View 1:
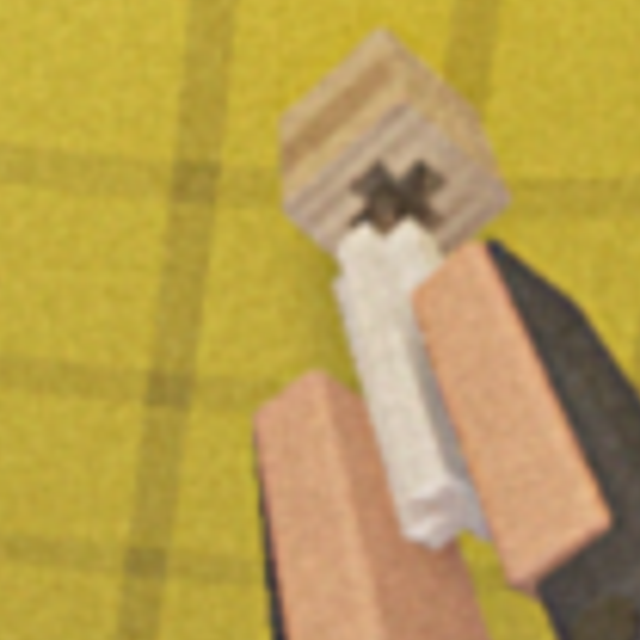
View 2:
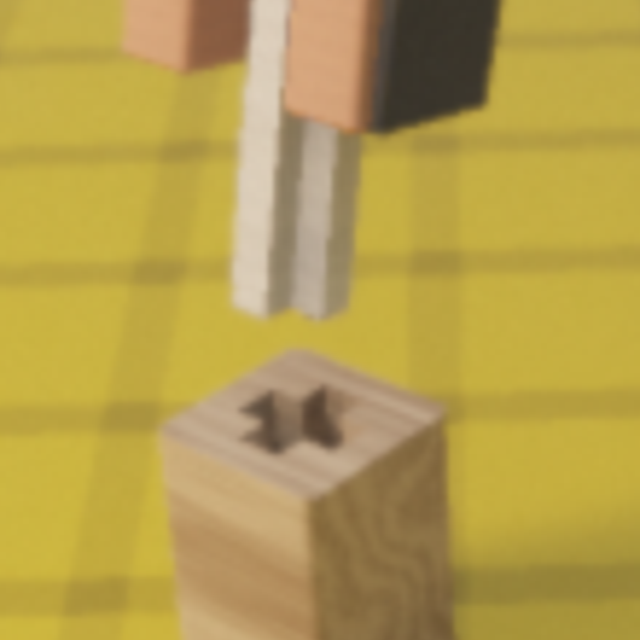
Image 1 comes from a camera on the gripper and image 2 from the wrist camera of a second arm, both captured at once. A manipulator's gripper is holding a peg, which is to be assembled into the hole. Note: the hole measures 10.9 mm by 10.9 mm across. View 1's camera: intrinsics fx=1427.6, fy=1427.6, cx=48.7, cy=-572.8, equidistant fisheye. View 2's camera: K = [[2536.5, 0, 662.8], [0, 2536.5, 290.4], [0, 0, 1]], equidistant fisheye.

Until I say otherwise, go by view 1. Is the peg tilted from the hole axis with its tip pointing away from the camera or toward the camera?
Toward
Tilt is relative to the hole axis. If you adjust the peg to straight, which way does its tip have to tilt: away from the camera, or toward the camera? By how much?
Away from the camera, 9 degrees
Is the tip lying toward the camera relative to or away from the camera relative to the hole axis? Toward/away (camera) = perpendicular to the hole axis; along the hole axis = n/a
Toward
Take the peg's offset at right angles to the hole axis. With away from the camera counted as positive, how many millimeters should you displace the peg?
0.9 mm
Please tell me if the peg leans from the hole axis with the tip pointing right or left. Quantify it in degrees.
5° left
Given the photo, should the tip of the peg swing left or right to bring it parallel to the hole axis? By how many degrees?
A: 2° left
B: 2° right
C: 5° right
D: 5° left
C
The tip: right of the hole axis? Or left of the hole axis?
Left
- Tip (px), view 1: [381, 255]
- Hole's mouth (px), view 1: [397, 204]
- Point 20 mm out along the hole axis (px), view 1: [416, 291]
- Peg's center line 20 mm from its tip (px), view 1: [423, 379]
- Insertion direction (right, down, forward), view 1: [0.14, 0.10, 0.99]
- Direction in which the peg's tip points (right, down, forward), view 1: [0.02, -0.03, 1.00]
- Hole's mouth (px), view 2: [302, 419]
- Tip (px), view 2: [289, 303]
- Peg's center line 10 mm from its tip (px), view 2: [298, 186]
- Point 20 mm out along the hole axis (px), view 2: [287, 207]
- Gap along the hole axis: 12.7 mm
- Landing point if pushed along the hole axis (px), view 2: [299, 437]
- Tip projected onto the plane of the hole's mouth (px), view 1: [371, 202]
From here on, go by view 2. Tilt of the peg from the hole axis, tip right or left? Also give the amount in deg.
8° left
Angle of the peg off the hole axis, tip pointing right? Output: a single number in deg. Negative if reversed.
-8
